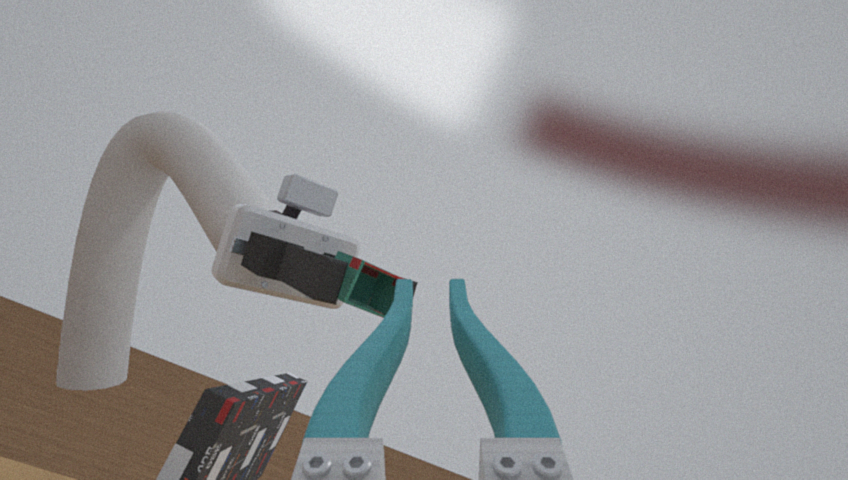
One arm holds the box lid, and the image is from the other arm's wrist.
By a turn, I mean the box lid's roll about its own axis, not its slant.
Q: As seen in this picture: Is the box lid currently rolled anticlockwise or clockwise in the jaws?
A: clockwise
